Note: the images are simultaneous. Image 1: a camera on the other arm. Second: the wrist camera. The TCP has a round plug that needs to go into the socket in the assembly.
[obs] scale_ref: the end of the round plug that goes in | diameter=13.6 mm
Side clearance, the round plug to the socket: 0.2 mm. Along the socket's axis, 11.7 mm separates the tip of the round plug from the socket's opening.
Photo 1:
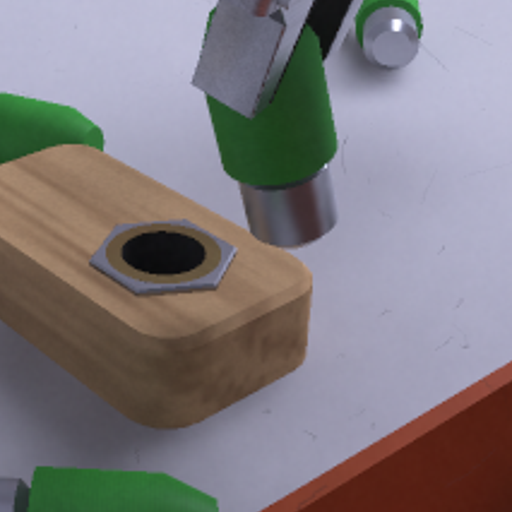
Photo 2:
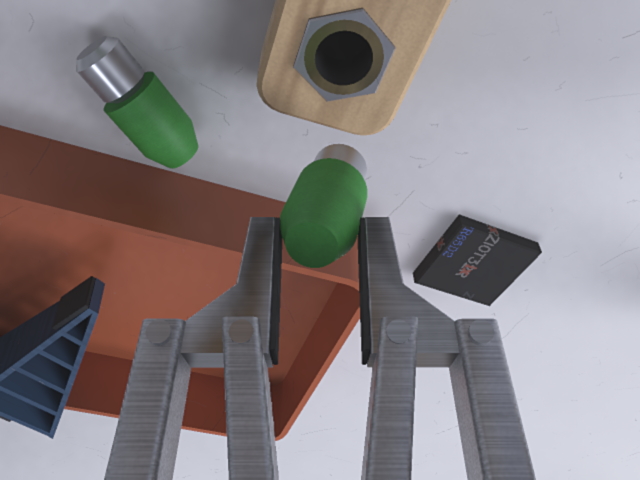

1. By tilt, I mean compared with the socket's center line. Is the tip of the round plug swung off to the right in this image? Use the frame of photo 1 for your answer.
Yes.

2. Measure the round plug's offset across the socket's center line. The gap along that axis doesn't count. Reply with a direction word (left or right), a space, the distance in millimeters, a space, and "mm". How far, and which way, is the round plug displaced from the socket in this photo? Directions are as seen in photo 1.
right 21 mm

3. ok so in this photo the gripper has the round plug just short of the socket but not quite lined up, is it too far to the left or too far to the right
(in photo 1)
too far to the right

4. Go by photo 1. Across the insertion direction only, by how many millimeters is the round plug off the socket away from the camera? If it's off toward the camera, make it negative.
-10 mm

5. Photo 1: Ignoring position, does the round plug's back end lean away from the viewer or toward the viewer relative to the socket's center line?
Toward

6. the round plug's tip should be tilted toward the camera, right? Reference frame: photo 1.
yes
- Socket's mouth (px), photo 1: (163, 252)
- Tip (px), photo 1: (295, 229)
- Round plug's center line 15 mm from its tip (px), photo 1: (278, 147)
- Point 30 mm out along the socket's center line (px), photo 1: (167, 86)
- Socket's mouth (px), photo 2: (343, 58)
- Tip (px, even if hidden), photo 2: (341, 165)
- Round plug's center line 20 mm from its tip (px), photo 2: (327, 203)
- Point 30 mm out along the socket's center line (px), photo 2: (348, 126)
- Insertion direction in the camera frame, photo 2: [0.00, -0.69, 0.73]
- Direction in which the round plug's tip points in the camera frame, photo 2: [0.19, -0.53, 0.82]
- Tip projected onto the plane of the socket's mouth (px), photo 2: (340, 139)
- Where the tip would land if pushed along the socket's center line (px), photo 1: (290, 294)
